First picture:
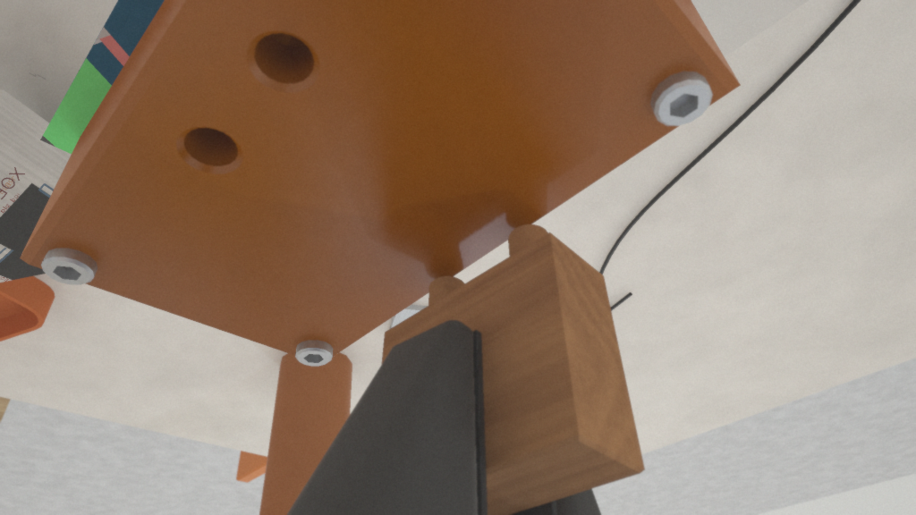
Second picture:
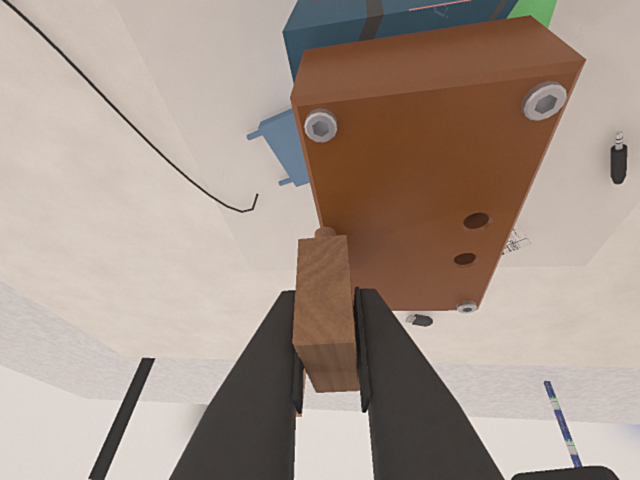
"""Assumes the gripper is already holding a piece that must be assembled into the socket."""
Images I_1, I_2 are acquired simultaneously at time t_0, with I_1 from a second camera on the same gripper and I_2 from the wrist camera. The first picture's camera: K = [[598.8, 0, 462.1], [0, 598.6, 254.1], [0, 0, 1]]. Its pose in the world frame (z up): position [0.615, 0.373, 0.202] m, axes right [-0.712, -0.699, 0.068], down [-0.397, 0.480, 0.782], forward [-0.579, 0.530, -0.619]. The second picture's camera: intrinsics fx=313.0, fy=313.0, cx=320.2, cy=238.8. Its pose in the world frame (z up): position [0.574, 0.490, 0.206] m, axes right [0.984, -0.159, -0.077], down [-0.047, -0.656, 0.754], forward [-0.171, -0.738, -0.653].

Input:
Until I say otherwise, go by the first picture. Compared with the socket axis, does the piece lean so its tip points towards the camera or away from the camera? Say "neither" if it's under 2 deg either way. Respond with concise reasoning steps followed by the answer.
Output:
If it were straight, the piece would be seen about 53° from end-on
It's seen about 49° from end-on
Its back end leans 53 - 49 = 4° towards the camera, so its tip points away from the camera
Answer: away
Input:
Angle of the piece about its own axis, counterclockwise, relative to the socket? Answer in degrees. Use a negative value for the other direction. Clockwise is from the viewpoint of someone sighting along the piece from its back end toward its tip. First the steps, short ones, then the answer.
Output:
Across its tip, its midline runs from [435, 292] to [543, 226]
Matched to the socket, that would run from [436, 293] to [542, 224]
So it's rolled about 2° clockwise
Answer: -2
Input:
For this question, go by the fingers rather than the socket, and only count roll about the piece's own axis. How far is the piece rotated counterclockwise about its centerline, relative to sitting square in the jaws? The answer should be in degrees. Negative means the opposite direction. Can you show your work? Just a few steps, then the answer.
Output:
Across its tip, its midline runs from [435, 292] to [543, 226]
Square in the fingers, that would run from [430, 289] to [547, 229]
So it's rolled about 5° counterclockwise
Answer: 5
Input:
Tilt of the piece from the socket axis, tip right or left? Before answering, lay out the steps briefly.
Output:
Tip at [486, 261]
30 mm back along its center line: [494, 455]
If it were straight, that would be at [509, 460]
The difference has a component of 16.9 px left
At about 8.35 px/mm, that's 16.9 / 8.35 = 2.0 mm
Its back end leans asin(2.0 / 30) = 4° that way, so its tip points right
Answer: right
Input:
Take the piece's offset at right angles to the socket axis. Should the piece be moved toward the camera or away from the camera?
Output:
toward the camera
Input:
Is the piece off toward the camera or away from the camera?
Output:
away from the camera
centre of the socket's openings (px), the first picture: [244, 110]
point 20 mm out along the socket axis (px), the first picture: [210, 248]
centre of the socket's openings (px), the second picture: [470, 243]
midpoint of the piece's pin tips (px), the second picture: [328, 250]
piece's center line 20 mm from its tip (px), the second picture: [330, 312]
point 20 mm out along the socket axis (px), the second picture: [490, 307]
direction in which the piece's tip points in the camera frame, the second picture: [-0.01, -0.75, 0.67]
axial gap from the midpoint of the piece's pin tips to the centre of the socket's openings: 1.3 mm
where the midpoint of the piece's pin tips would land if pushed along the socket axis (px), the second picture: [328, 247]
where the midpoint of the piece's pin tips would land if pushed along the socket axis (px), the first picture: [485, 254]
